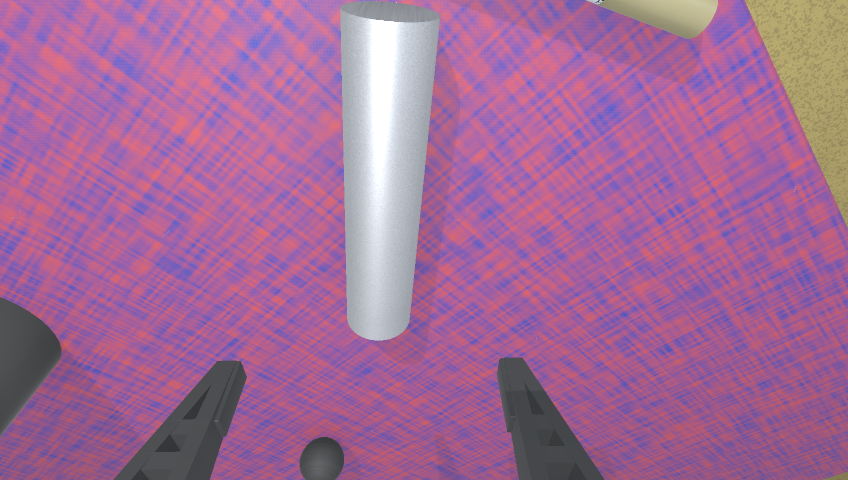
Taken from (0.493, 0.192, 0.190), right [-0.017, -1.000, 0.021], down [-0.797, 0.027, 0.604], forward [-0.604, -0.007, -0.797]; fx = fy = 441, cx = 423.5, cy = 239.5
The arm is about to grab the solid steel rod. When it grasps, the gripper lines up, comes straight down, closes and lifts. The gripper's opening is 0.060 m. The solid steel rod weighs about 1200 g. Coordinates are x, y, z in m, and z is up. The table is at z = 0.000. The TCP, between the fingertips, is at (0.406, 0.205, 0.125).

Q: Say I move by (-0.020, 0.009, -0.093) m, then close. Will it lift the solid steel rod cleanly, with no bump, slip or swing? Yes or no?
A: No

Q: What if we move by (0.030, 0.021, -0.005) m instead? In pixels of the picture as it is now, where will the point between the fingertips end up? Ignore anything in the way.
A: (259, 259)
